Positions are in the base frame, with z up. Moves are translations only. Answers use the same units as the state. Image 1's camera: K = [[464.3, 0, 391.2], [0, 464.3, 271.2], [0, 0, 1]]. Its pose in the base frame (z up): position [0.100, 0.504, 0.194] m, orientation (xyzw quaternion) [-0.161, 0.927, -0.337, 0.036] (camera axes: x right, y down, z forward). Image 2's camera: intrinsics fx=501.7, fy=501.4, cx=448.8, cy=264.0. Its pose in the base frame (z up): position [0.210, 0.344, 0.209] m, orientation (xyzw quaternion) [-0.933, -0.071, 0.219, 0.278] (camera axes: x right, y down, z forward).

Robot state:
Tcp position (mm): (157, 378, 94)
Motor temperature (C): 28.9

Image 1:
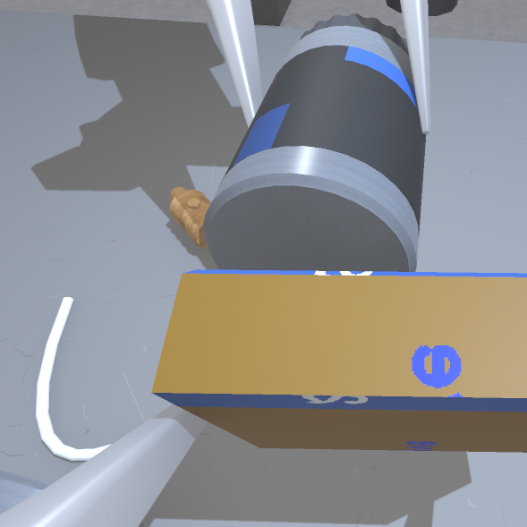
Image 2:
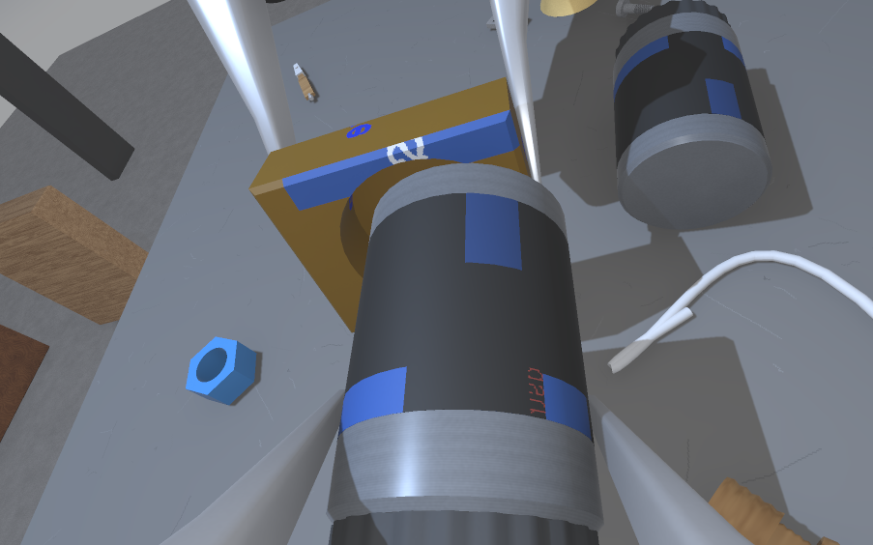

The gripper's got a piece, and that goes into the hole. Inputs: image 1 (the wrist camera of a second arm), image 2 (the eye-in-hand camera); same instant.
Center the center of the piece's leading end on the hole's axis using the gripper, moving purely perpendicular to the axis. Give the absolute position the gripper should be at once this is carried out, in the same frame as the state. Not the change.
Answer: (141, 370, 82)
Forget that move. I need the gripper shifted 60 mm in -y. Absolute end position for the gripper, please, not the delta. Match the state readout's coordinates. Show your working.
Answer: Now at (157, 378, 94)
Move by (0, -60, 0)
x: 157 + 0 = 157
y: 378 - 60 = 318
z: 94 + 0 = 94
Answer: (157, 318, 94)
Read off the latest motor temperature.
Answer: 28.9 C
